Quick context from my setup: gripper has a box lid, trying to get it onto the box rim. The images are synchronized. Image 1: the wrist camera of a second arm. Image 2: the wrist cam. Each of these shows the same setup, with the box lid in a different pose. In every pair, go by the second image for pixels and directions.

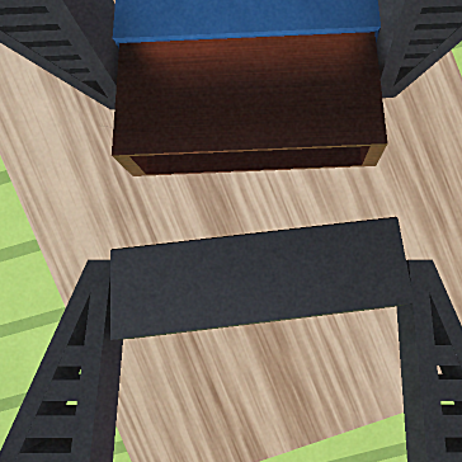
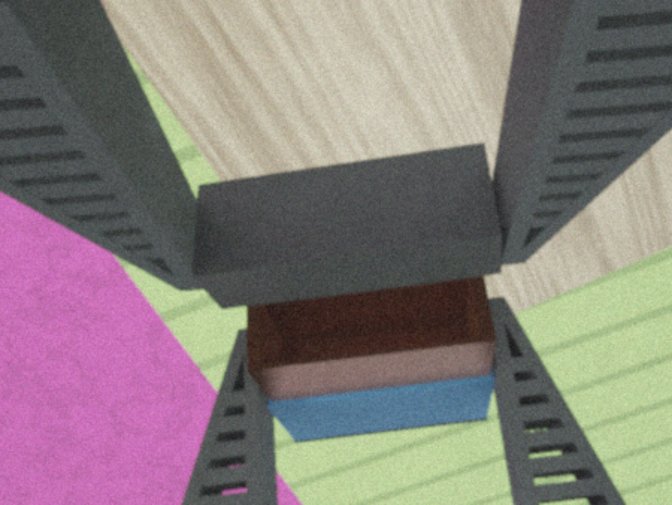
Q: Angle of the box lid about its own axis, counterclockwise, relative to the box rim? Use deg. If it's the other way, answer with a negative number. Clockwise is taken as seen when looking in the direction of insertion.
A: -2
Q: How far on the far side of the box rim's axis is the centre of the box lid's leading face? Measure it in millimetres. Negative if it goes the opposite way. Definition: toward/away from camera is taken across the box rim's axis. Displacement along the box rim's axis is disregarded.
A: 10.2
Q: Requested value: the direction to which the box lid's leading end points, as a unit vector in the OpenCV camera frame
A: [0.15, 0.47, 0.87]

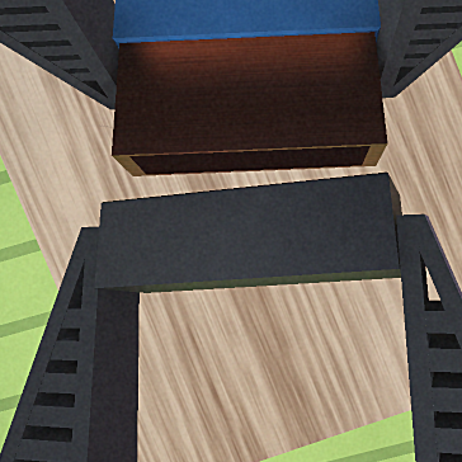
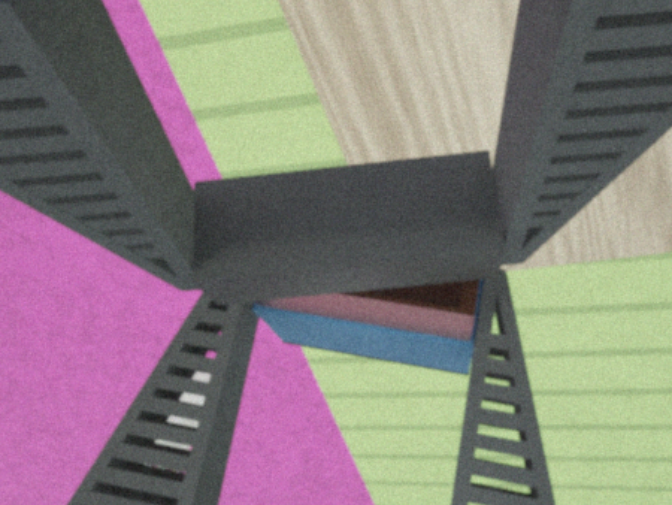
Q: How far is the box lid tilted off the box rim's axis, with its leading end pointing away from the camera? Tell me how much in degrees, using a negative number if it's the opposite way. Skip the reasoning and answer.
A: 0
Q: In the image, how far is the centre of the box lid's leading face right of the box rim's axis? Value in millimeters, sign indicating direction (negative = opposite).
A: 0.2
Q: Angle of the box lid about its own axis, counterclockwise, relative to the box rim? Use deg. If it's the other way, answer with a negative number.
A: 15
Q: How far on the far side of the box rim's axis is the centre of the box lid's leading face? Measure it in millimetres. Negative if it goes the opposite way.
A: 0.3
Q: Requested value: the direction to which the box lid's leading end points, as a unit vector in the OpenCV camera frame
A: [0.08, 0.36, 0.93]

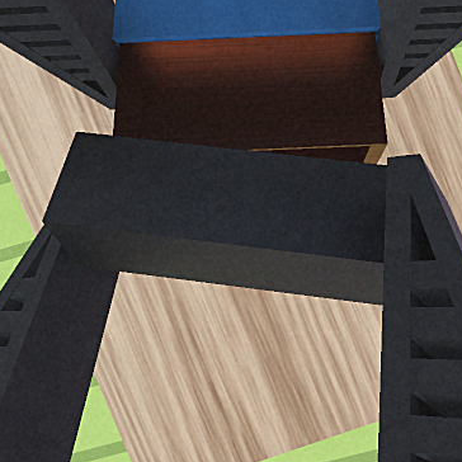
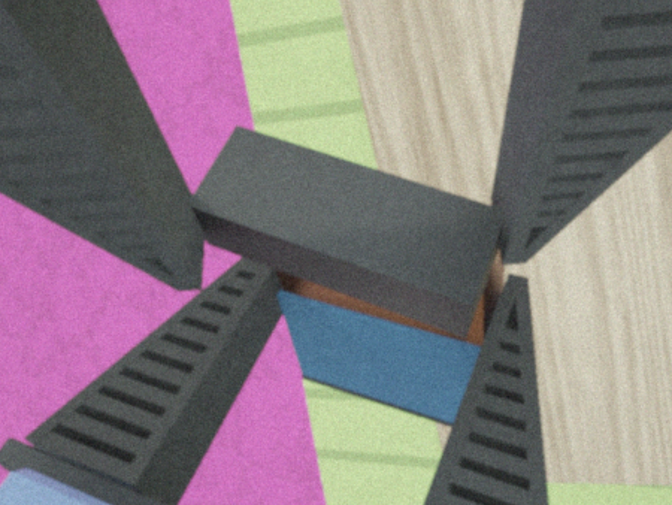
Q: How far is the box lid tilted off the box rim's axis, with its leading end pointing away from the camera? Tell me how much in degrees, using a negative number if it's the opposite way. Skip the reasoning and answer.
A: 16
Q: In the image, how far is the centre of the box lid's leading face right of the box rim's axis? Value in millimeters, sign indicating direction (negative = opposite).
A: -7.4
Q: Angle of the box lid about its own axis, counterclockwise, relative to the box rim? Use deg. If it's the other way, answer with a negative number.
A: 0
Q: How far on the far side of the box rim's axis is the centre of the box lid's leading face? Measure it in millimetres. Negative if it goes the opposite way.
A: -13.5
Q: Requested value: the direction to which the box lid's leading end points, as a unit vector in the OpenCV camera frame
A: [0.04, 0.49, 0.87]
